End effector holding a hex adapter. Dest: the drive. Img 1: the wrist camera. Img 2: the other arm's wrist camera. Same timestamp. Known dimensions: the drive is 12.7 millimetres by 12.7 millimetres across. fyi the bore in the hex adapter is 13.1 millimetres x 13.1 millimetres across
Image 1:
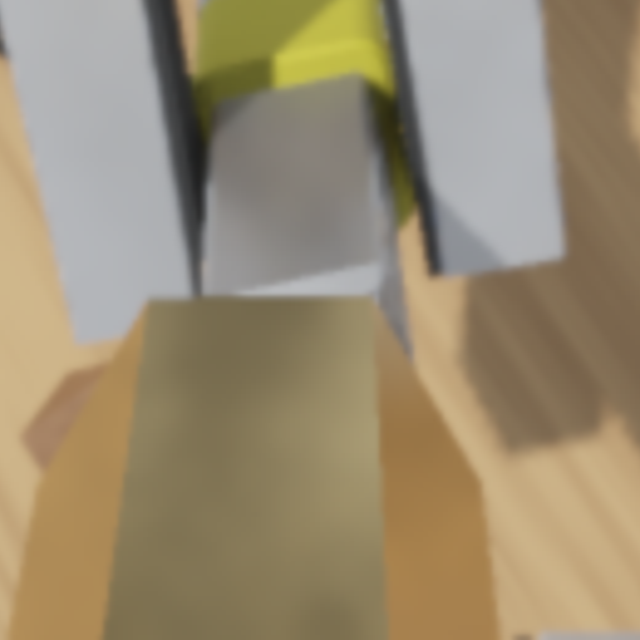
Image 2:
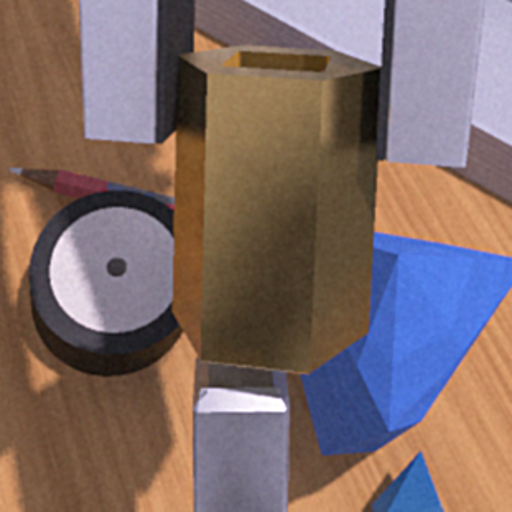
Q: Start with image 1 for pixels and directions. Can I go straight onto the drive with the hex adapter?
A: No. Tilt the hex adapter's tail end 3° to the near side, pivoting on its leading end. Roll it 11° counterclockwise, as seen from its tail end. Shift the hex adapter 3.4 mm right and 2.9 mm to the near side. Then slide it straight on.
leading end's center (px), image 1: (259, 481)
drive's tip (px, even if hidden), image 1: (313, 391)
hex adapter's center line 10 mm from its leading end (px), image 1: (256, 579)
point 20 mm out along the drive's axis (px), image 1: (319, 558)
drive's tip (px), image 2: (240, 368)
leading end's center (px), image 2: (268, 323)
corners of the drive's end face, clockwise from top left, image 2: (202, 347), (276, 346), (281, 391), (200, 392)
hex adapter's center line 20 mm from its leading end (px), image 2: (273, 183)
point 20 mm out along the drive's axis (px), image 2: (240, 231)
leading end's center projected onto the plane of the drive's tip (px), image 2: (268, 358)
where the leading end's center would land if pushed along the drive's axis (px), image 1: (260, 439)
